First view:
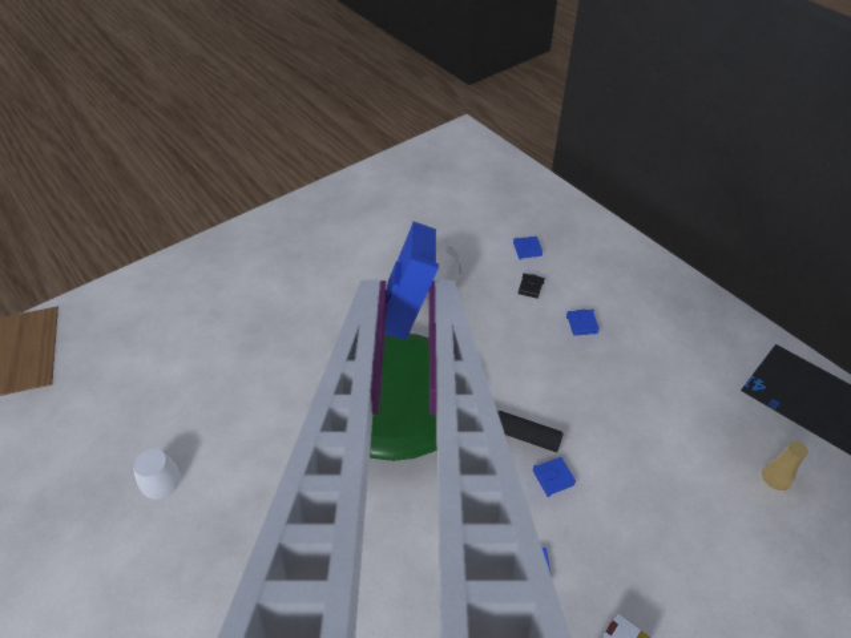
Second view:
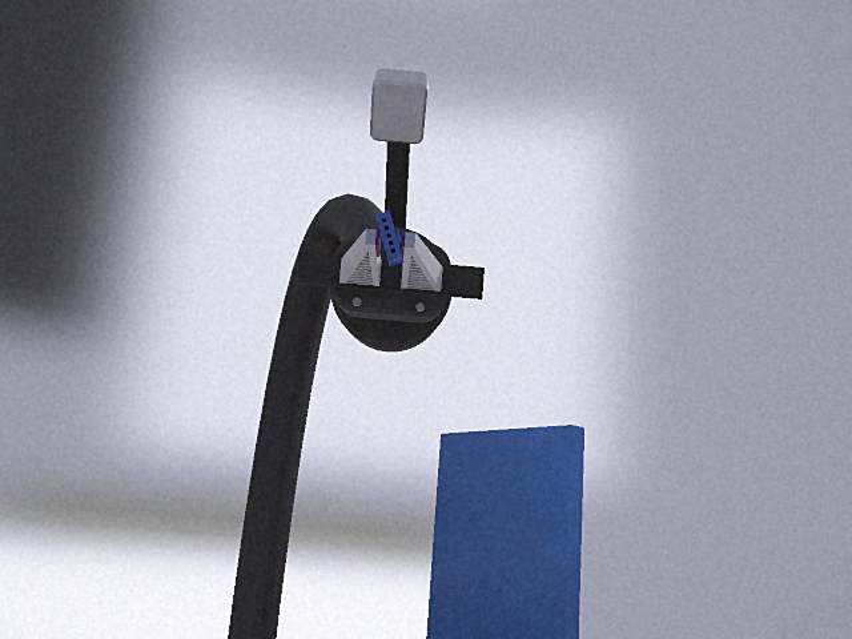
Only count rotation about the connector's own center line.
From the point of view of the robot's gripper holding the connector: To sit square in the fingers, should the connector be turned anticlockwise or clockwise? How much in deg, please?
anticlockwise, 21 degrees
